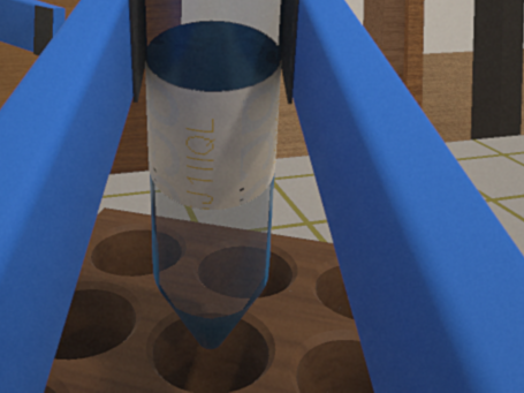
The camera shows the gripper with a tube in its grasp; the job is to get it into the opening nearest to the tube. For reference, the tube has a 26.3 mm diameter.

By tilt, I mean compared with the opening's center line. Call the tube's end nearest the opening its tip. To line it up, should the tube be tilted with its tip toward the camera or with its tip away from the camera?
Tilt it 19° with its tip toward the camera.

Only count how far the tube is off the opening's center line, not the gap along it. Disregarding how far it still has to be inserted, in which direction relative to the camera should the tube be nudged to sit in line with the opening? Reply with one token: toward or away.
toward
